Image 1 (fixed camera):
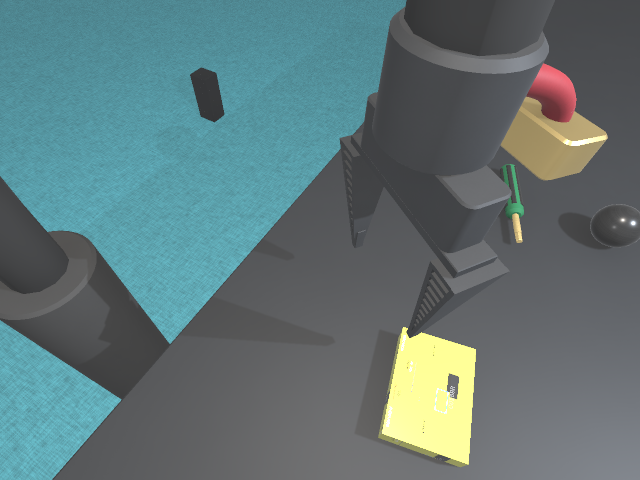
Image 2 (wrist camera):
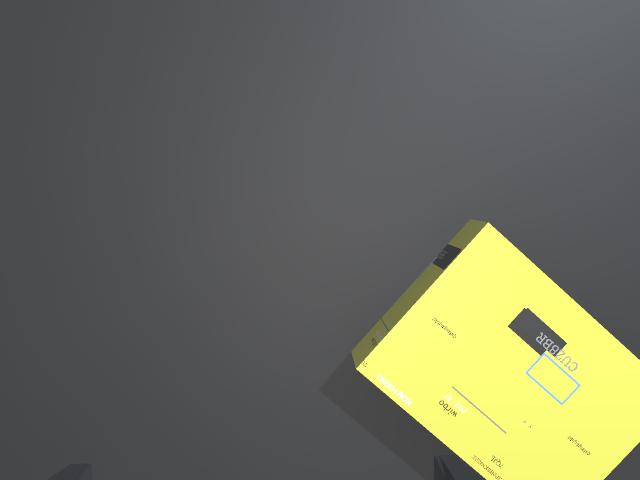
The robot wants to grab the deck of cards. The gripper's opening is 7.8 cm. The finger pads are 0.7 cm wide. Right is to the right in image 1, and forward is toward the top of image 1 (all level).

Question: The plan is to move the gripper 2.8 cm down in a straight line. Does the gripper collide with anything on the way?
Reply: No
